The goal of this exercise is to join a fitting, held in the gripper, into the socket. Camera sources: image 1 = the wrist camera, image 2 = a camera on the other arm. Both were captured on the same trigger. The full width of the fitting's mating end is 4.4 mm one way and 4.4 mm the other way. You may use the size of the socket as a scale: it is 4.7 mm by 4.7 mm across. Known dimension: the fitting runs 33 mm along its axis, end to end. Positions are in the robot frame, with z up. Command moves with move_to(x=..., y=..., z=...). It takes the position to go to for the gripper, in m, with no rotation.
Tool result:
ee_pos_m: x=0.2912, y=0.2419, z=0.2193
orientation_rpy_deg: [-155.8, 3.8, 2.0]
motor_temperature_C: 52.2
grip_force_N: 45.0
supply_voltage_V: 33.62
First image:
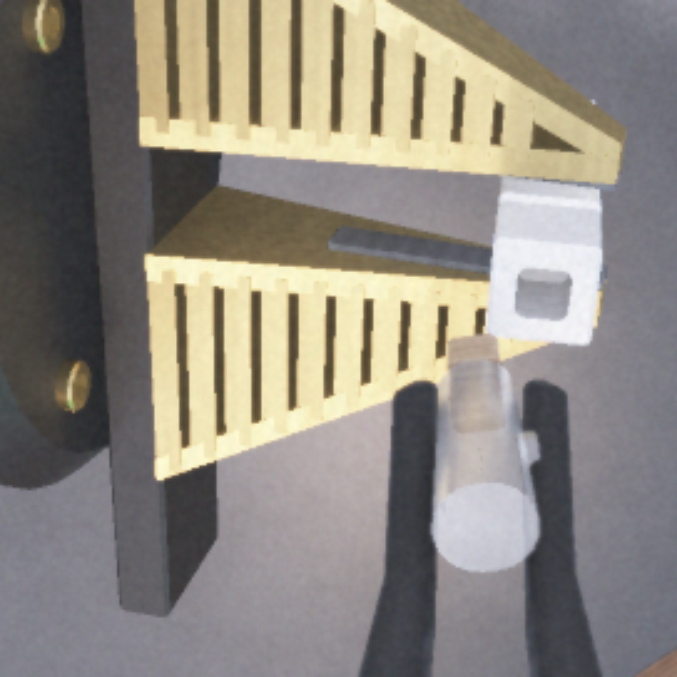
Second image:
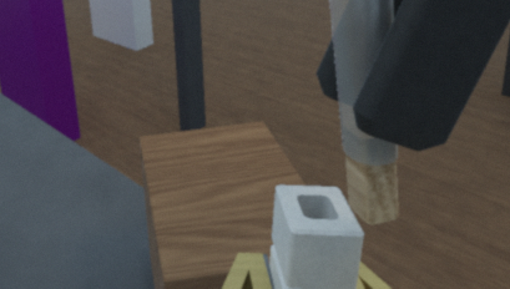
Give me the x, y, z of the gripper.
x=0.2912, y=0.2419, z=0.2193
